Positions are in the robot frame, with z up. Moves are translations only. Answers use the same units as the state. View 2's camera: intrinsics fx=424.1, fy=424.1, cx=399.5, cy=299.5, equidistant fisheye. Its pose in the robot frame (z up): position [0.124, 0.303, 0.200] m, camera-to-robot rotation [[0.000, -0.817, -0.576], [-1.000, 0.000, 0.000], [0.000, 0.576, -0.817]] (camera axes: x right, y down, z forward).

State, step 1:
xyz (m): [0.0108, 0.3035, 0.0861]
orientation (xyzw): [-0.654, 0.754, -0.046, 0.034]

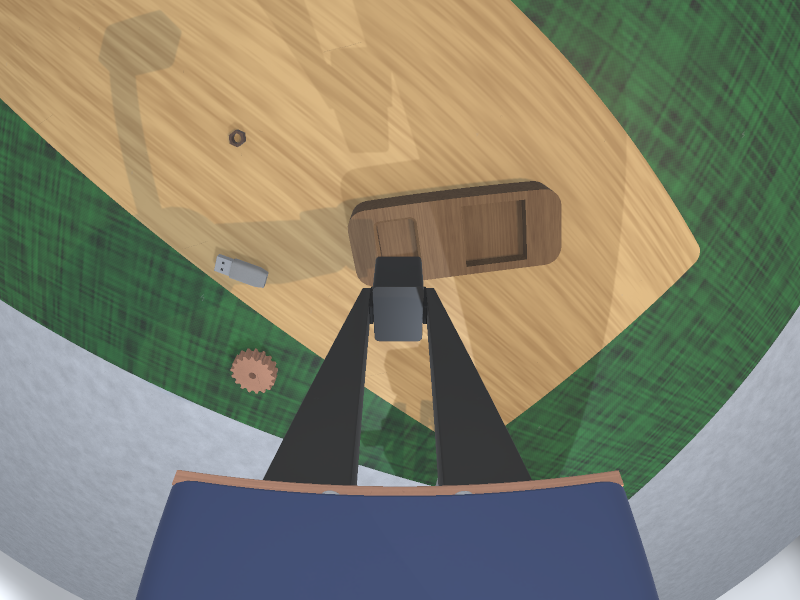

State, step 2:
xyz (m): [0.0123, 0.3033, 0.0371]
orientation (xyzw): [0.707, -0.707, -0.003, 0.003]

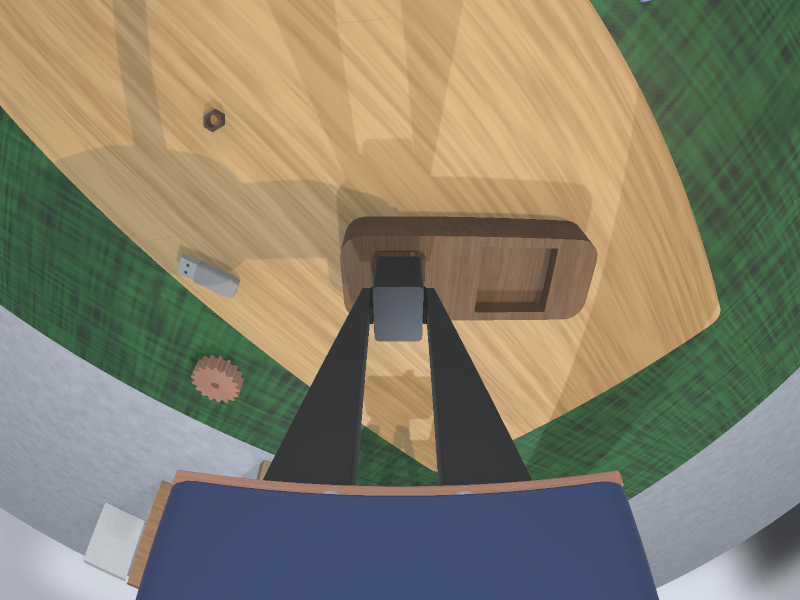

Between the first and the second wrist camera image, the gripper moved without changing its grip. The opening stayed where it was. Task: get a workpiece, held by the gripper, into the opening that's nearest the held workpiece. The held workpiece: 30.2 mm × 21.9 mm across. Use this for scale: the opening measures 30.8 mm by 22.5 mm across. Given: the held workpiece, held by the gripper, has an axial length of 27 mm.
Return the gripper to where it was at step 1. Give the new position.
[0.0108, 0.3035, 0.0861]
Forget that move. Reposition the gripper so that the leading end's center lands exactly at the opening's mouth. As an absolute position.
[0.0123, 0.3033, 0.0352]
